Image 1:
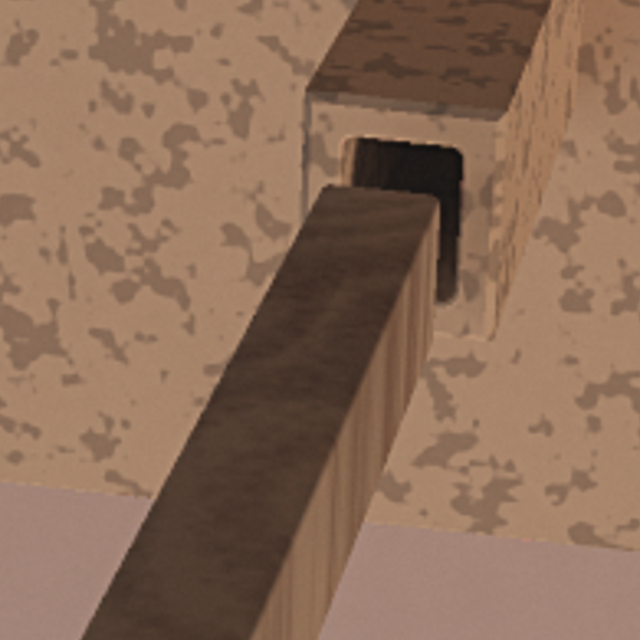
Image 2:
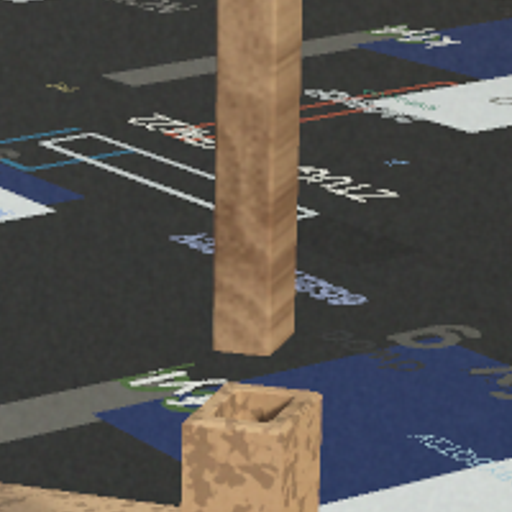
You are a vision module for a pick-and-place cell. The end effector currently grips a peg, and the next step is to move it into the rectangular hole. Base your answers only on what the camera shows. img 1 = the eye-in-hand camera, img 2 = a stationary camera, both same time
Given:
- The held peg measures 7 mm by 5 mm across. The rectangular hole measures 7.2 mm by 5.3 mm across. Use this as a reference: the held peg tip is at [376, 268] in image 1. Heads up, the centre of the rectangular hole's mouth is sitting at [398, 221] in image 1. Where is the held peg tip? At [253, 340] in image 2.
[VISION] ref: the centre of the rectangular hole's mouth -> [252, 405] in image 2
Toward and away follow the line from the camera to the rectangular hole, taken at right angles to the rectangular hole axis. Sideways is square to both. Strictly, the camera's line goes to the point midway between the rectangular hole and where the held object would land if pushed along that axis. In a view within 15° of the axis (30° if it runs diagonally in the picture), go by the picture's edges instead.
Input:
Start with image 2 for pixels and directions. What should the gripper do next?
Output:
It's lined up and straight, so guide it straight in.
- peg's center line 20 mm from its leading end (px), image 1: [285, 467]
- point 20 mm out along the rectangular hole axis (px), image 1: [314, 404]
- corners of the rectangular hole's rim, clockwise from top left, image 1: [342, 136], [463, 148], [454, 304], [335, 291]
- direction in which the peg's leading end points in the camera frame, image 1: [0.07, -0.42, 0.91]
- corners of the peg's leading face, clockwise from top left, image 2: [211, 350], [238, 325], [295, 331], [268, 356]
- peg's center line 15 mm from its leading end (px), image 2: [256, 166]
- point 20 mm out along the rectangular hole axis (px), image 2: [256, 175]
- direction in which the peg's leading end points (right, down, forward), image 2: [0.06, 0.92, 0.40]
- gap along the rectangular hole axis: 5.8 mm
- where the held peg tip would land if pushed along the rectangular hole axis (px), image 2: [252, 405]
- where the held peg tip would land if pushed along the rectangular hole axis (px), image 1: [398, 220]
